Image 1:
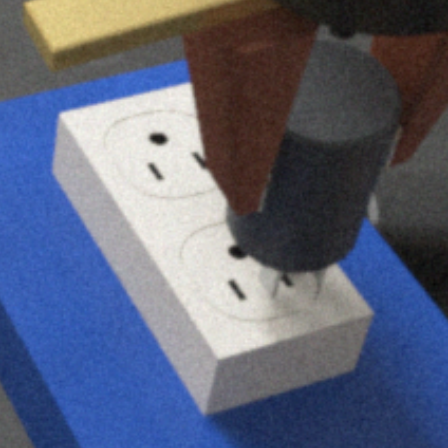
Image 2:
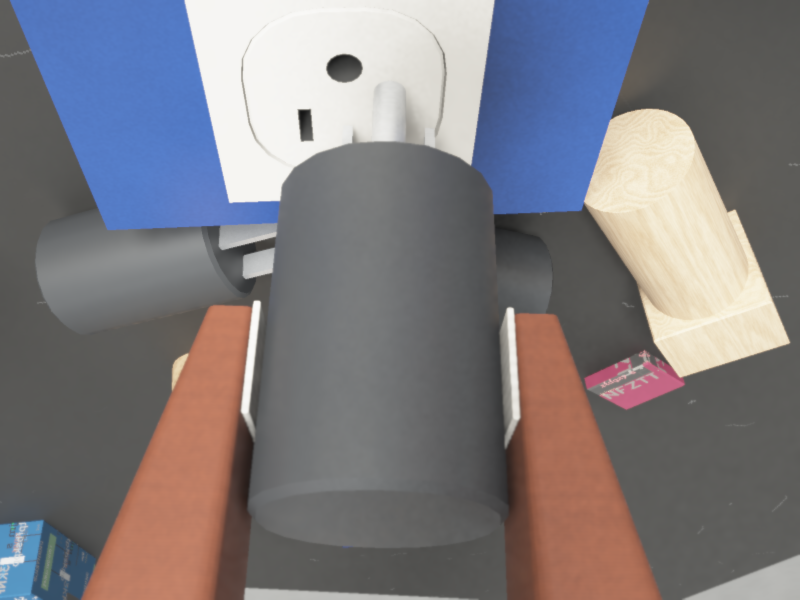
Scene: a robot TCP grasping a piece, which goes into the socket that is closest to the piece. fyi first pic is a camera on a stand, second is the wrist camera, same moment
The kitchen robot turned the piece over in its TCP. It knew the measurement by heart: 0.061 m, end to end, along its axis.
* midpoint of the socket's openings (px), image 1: (250, 268)
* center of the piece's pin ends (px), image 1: (279, 264)
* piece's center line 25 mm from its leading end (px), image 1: (297, 199)
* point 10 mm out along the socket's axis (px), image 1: (257, 239)
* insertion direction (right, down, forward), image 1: [-0.05, 0.69, 0.72]
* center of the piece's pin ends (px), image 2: (389, 116)
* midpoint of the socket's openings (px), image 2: (345, 99)
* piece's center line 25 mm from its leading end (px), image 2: (385, 255)
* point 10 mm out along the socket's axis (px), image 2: (348, 147)
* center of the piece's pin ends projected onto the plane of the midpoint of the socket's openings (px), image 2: (388, 109)
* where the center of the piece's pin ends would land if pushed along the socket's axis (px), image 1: (278, 268)
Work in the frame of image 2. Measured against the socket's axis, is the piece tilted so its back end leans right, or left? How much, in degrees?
5° left
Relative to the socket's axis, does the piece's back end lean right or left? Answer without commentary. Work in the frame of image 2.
left
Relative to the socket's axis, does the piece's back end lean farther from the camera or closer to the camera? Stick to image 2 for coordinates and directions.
farther
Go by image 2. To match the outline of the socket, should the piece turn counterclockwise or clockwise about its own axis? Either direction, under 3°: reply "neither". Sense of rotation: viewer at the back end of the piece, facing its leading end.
neither
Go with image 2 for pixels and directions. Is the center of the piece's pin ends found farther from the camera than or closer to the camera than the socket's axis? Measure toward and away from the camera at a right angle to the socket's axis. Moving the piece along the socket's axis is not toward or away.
farther
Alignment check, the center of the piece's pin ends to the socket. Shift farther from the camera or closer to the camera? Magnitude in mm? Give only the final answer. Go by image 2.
3 mm closer
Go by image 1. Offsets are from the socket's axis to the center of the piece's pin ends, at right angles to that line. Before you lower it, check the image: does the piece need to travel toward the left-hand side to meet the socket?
Yes
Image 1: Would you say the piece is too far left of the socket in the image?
No
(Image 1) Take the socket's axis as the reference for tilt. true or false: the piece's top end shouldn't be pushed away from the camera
false
